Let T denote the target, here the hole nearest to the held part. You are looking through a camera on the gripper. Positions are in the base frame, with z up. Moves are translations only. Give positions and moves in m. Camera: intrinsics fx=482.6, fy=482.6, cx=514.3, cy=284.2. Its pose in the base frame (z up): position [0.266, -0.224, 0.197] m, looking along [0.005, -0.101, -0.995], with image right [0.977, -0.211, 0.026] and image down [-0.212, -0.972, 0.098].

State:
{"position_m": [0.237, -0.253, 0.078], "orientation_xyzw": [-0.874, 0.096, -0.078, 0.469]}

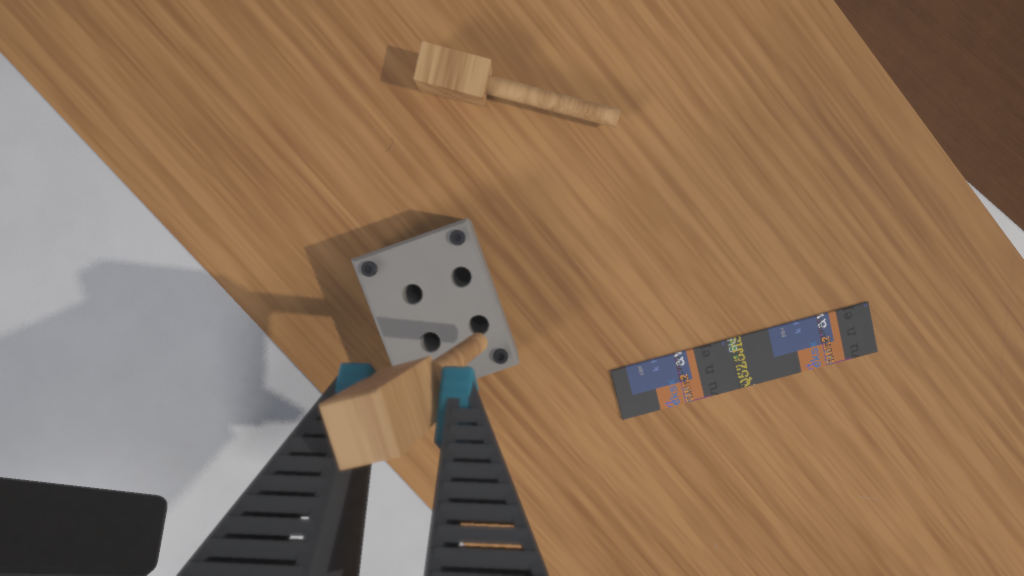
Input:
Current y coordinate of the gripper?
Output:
-0.253
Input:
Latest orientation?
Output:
[-0.874, 0.096, -0.078, 0.469]
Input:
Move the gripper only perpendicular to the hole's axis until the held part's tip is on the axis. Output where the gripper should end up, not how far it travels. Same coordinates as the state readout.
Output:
[0.238, -0.249, 0.078]
